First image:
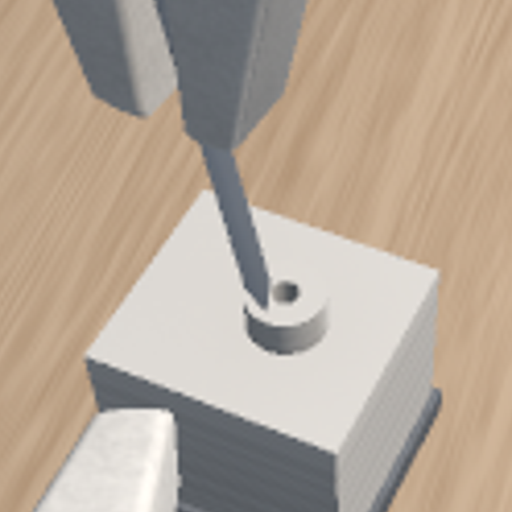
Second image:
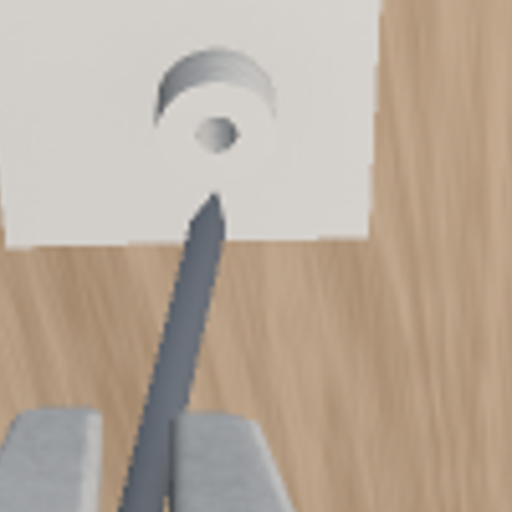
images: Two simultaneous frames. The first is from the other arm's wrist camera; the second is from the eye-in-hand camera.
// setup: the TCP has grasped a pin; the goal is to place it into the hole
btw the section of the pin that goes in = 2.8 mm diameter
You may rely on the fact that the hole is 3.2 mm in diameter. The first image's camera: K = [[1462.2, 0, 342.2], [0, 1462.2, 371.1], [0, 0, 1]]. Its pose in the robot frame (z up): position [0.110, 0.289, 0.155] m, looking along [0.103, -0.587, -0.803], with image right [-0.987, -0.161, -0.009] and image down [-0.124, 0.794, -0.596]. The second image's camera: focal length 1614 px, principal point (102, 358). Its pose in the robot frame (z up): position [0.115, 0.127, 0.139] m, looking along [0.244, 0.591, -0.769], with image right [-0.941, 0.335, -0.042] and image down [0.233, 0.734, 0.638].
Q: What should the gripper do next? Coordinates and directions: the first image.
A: Tilt the pin's back end 8° right and 3° to the near side, pivoting on its leading end. Shift the pin 2 mm right and 4 mm to the far side. Then push it straight in.
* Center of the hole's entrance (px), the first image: (285, 292)
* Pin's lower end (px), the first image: (265, 309)
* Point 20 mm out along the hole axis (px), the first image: (276, 161)
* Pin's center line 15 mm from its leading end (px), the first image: (234, 209)
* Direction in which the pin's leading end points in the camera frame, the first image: [0.16, 0.62, 0.77]
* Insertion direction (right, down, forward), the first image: [0.01, 0.60, 0.80]
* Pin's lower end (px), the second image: (215, 194)
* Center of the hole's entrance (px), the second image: (216, 135)
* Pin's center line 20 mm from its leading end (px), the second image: (175, 365)
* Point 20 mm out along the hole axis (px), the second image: (220, 293)
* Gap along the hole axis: 2 mm
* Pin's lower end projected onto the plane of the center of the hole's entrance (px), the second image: (215, 181)
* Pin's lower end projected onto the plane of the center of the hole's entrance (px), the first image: (266, 320)
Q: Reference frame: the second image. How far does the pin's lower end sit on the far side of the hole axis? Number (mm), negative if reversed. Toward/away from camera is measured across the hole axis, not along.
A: 4
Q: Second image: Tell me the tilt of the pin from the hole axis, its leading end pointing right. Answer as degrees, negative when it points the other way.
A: 9
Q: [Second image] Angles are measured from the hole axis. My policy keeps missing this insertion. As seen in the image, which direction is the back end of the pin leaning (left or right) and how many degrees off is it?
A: Left, 9 degrees
